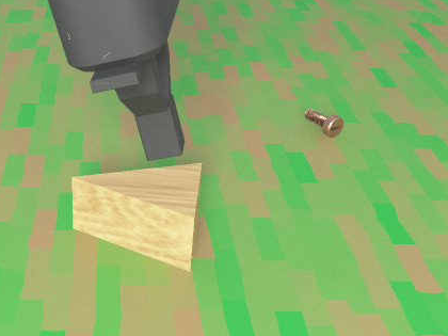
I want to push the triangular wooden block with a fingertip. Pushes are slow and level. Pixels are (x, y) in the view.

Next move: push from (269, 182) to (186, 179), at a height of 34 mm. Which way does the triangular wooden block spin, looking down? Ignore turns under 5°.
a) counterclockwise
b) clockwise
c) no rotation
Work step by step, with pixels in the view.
In the view, it goes mostly left.
The center of mass is at (154, 211). Projected to the push's height, it's at (155, 193).
The push's line passes above the center of mass.
Pushing left, above the center of mass, turns it counterclockwise.
Answer: a
